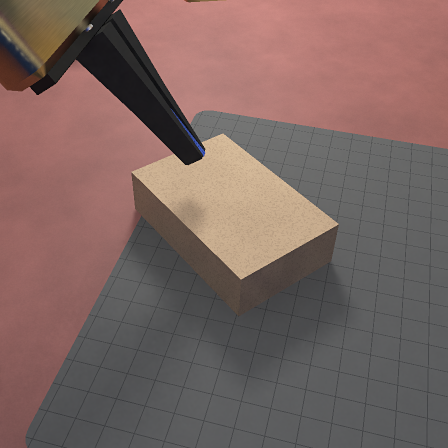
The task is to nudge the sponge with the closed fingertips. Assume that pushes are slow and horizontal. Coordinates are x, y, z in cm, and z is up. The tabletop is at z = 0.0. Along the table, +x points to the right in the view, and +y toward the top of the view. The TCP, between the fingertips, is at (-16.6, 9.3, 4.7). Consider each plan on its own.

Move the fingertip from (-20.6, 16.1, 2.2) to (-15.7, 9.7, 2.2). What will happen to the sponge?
It slides along with almost no turn.

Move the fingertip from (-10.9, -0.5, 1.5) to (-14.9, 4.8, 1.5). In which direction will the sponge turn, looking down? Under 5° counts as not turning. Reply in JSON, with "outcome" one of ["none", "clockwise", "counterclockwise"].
{"outcome": "clockwise"}

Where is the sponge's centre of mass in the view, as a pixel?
(230, 216)

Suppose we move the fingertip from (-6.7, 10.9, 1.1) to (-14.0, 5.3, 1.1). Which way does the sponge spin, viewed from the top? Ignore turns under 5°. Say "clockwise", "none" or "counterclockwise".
clockwise

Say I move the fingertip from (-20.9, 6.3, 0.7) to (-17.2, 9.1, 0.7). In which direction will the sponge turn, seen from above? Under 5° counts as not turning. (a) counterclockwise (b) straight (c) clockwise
c

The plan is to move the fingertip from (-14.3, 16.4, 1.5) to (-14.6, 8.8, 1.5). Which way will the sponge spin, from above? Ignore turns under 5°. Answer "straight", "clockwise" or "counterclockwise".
counterclockwise
